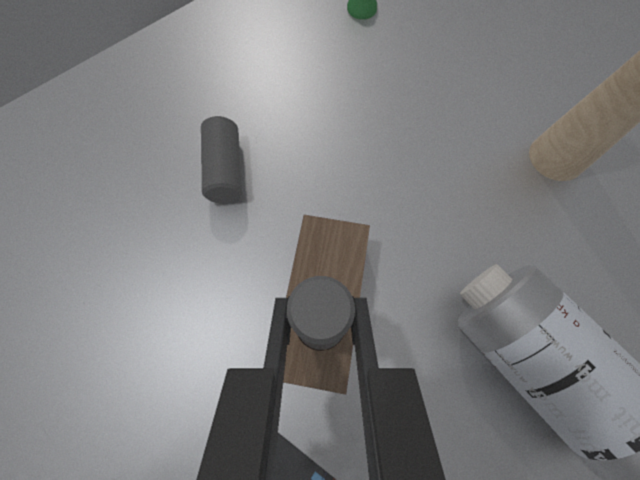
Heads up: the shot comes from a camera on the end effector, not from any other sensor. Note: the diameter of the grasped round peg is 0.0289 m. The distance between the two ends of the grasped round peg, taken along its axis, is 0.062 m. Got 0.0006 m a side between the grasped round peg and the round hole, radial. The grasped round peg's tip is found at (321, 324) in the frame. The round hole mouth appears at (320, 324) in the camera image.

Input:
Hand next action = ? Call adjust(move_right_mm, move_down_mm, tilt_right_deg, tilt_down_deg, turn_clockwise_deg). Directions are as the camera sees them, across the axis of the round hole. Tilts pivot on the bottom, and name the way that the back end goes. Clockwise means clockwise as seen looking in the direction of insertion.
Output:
adjust(-0.4, 0.1, 0, 0, 0)

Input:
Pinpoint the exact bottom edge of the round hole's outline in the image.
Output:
(320, 350)

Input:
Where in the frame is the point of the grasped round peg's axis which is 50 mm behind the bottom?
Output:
(320, 312)

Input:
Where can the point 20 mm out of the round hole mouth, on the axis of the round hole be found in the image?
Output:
(320, 320)

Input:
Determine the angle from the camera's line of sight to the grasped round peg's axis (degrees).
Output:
6°

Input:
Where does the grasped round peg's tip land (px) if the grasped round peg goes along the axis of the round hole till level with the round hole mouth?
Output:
(321, 324)
